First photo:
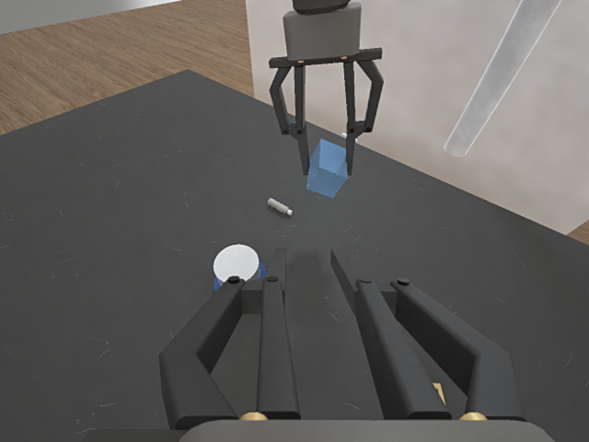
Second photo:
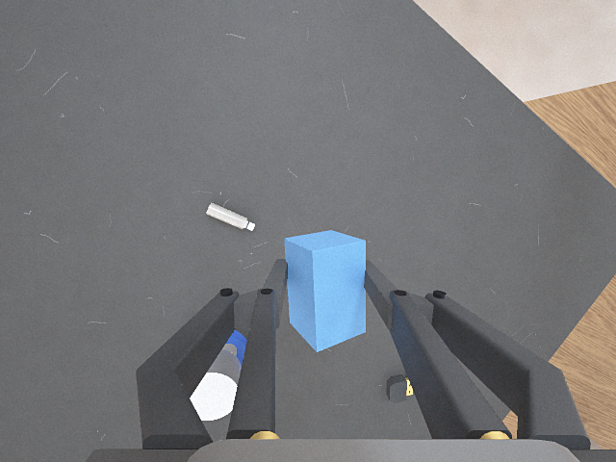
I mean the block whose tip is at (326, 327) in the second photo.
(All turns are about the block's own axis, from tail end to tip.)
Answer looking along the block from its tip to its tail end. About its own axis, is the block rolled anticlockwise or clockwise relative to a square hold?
clockwise

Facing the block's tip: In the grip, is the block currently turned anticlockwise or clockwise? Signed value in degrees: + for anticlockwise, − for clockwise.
-28.1

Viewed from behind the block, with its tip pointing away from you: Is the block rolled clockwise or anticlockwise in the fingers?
anticlockwise
